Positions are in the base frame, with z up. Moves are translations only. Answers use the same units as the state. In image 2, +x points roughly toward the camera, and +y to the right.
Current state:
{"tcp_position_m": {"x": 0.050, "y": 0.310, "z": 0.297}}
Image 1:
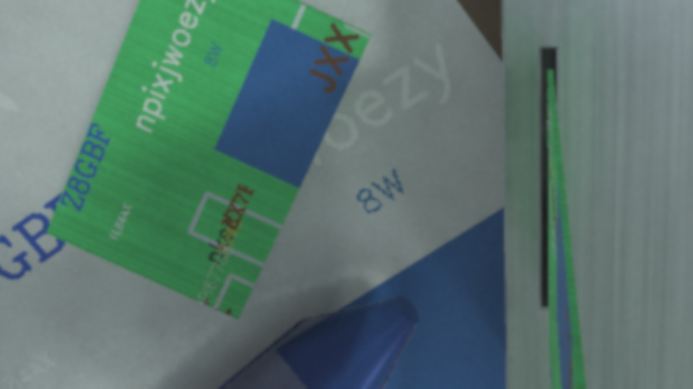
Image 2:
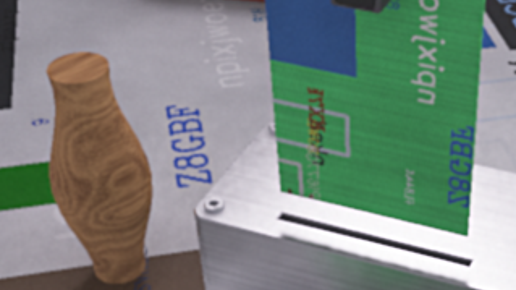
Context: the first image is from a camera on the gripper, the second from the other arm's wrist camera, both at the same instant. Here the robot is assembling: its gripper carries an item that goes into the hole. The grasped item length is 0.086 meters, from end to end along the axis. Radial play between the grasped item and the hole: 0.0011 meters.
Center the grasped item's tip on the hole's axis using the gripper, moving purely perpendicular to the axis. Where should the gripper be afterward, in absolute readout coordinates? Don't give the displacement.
{"x": 0.050, "y": 0.310, "z": 0.297}
